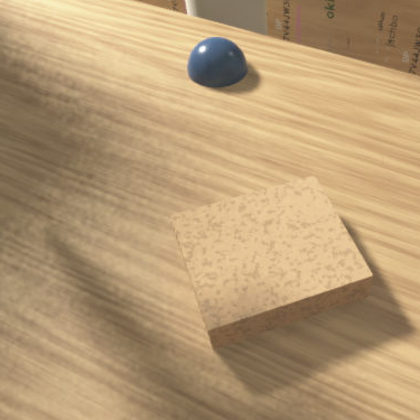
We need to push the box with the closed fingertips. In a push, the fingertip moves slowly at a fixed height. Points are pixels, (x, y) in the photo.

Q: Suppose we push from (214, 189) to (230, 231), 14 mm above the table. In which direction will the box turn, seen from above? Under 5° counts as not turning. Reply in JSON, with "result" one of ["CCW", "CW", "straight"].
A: {"result": "CCW"}
